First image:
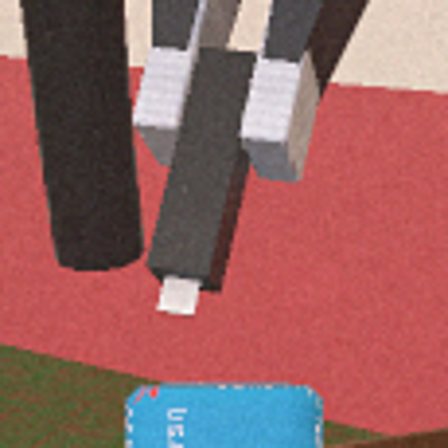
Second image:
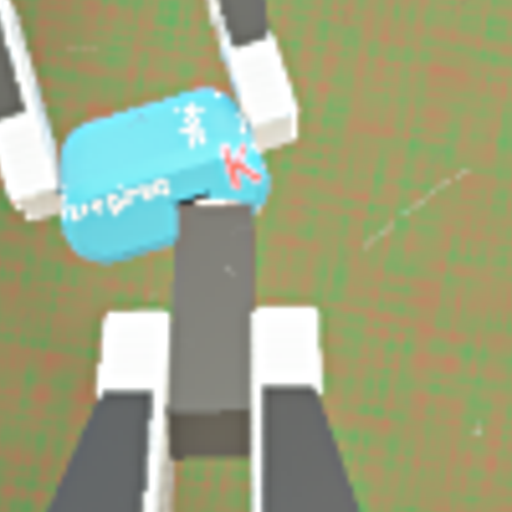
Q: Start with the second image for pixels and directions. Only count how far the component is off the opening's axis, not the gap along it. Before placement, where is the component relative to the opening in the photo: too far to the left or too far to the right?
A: It's too far to the right.
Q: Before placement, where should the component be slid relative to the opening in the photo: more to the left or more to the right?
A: It should be slid more to the left.
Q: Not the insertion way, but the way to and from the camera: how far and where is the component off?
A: 3 mm too close to the camera
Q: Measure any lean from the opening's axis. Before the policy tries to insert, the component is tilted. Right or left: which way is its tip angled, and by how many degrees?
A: Right, 12 degrees
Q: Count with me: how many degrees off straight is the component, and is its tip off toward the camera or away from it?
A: 18 degrees, toward the camera.
